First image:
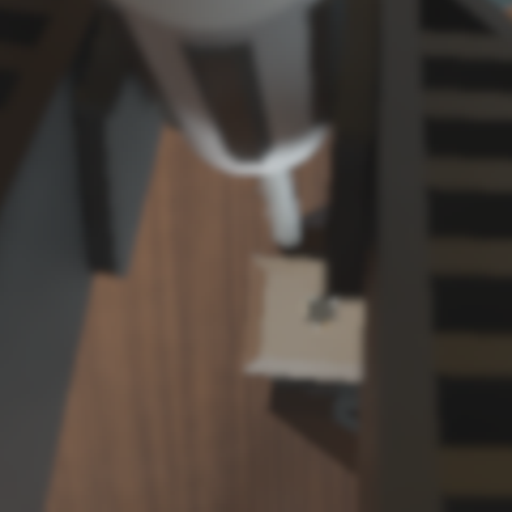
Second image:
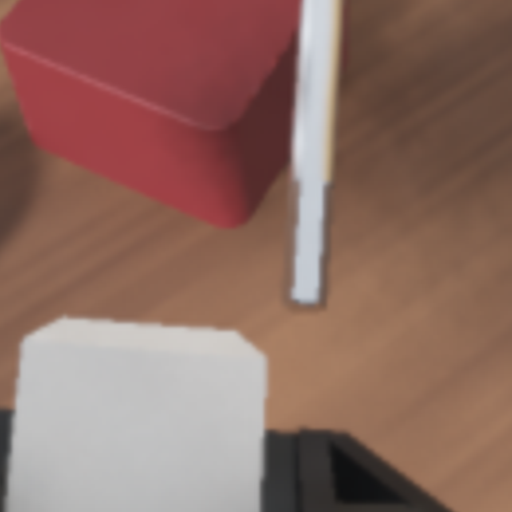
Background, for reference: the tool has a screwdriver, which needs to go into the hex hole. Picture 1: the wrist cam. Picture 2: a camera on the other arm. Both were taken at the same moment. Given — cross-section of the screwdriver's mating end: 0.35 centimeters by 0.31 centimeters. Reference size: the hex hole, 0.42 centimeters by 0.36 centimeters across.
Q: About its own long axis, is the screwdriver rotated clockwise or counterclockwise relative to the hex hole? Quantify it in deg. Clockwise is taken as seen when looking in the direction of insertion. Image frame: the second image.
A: Hard to tell from this view: probably between 17° clockwise and 19° counterclockwise. I'd look again from closer, or from another side.

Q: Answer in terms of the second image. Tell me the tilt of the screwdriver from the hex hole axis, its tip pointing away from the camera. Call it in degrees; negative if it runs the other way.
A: -1

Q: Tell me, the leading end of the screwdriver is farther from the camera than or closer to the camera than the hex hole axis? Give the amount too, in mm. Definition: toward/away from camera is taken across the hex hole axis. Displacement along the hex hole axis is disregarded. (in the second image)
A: Farther, 4.9 mm

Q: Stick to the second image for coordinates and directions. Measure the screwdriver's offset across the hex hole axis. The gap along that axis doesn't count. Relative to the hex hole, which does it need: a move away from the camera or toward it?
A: toward

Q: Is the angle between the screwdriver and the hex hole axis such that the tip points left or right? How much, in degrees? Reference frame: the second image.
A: Left, 1°

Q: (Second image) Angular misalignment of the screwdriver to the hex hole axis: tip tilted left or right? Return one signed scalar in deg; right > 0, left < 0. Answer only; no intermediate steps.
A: -1
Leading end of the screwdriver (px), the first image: (286, 233)
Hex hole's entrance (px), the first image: (321, 310)
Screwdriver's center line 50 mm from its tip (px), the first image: (270, 172)
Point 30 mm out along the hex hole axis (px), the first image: (324, 302)
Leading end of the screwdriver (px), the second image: (303, 308)
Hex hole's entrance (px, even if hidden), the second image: (169, 343)
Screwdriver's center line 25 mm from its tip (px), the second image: (321, 20)
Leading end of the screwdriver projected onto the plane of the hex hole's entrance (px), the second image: (301, 366)
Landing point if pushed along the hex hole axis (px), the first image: (287, 236)
